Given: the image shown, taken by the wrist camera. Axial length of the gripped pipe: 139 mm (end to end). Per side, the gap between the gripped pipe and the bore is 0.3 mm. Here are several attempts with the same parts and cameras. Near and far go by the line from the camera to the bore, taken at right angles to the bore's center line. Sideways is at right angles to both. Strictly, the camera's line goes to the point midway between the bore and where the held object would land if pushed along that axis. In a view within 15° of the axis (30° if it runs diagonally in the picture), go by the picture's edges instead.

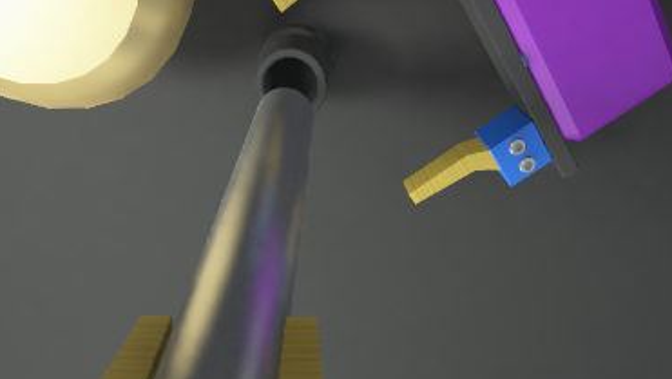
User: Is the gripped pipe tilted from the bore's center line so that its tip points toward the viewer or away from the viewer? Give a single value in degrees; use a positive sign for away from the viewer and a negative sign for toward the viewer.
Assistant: 0
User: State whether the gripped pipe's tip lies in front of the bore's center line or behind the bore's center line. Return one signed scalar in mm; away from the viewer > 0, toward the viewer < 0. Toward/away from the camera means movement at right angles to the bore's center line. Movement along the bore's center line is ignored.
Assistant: 3.1

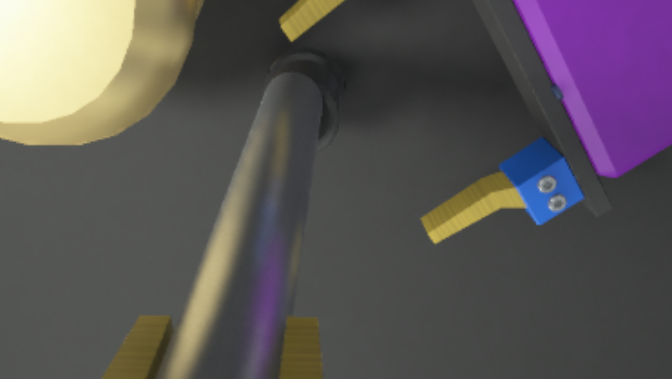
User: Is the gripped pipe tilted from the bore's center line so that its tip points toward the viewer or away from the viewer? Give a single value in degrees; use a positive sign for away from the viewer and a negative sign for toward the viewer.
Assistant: -3
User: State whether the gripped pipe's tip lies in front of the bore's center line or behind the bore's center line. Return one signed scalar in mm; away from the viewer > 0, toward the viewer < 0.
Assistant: -4.6

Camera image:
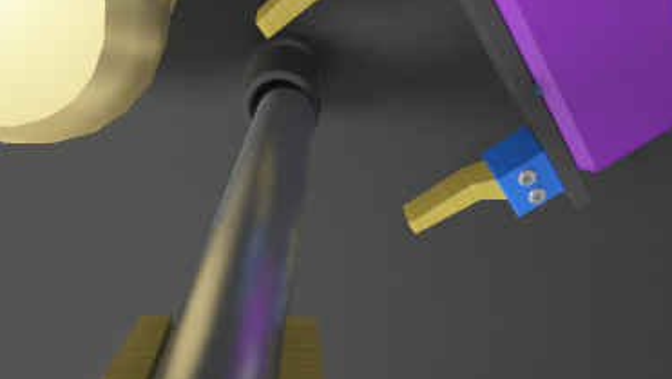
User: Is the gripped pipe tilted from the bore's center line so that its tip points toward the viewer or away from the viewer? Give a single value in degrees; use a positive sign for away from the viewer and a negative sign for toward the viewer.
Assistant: 5
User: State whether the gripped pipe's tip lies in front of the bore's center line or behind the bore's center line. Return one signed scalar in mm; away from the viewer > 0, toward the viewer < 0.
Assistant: 1.4

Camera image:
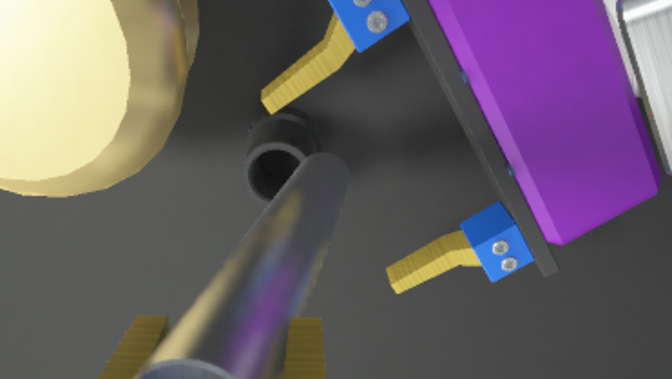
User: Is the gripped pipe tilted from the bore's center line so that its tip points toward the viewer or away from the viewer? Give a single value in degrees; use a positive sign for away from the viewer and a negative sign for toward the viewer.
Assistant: 9
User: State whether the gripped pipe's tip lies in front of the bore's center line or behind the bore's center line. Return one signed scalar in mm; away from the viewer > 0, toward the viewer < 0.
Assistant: -5.1

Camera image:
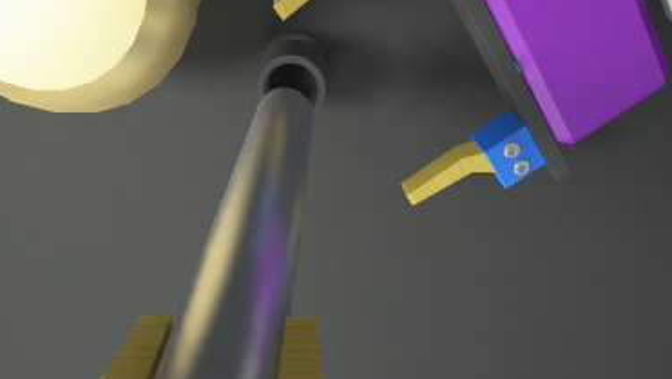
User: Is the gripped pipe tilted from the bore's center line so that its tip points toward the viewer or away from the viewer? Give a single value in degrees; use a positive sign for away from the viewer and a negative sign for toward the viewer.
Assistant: 0
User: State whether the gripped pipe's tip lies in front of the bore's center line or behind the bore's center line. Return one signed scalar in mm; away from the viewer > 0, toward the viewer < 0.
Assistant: 0.0

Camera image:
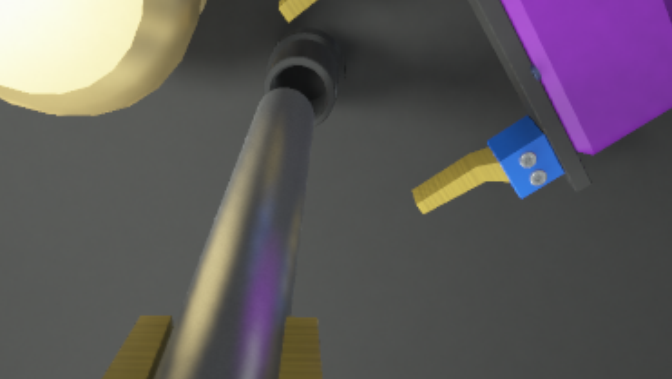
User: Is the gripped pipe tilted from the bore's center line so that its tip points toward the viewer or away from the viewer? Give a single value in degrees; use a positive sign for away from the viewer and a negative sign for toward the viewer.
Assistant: 2
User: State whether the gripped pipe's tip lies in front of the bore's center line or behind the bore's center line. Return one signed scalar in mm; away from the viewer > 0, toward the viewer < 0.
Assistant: 1.6

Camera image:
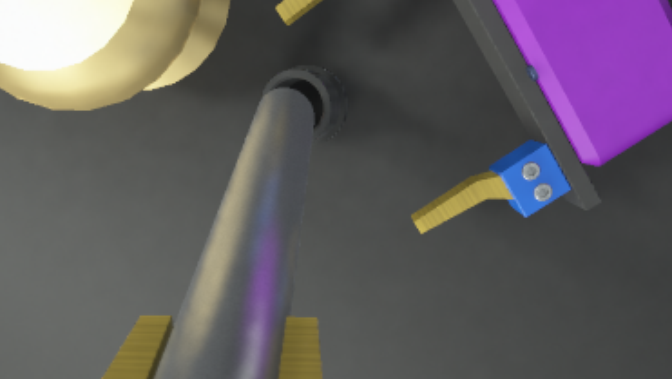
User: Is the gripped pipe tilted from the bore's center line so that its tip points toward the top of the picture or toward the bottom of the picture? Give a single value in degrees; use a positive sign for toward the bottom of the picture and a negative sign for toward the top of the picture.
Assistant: -15
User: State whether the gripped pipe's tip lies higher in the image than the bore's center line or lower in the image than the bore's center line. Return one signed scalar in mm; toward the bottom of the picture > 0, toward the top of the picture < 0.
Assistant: 2.7

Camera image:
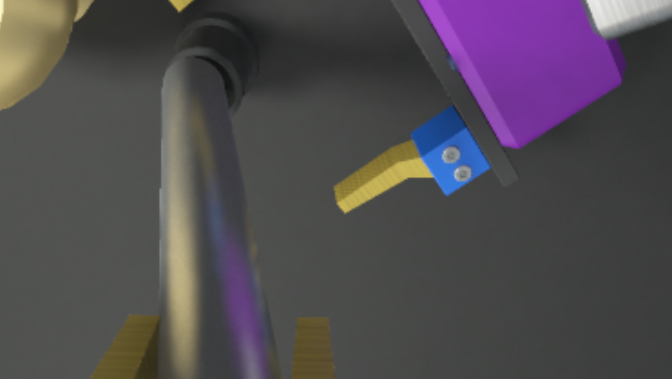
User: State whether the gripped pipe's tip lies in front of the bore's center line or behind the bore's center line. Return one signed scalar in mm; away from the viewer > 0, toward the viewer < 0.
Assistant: -1.5
